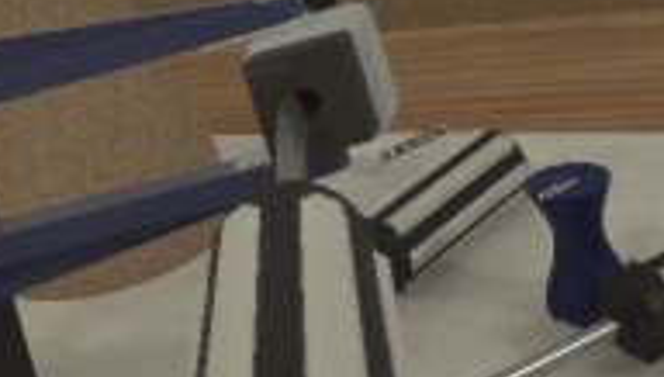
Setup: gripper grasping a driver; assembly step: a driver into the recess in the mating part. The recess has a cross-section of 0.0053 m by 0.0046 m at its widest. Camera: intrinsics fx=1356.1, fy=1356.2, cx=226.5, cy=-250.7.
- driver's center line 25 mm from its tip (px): (291, 158)
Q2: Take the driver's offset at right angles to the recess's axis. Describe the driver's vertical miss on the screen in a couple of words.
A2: Too far down
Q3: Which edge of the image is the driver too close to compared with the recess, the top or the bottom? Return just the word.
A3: bottom
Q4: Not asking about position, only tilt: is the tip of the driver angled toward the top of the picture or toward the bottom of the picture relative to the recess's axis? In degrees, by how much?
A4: 0°
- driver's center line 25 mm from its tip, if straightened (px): (259, 156)
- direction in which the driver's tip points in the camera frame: [0.04, -0.03, 1.00]
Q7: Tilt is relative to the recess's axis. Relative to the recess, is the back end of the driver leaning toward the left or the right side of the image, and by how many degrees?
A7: Toward the right side, 11 degrees
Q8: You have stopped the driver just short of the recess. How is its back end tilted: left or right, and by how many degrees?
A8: Right, 11°
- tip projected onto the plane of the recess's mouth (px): (291, 108)
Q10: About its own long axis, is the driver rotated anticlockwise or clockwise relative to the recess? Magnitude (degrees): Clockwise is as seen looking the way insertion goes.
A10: Can't tell exactly from this view: somewhere between 39° clockwise and 9° clockwise. A closer look or another angle would help.
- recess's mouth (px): (307, 101)
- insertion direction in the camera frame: [0.24, -0.02, 0.97]
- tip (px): (290, 110)
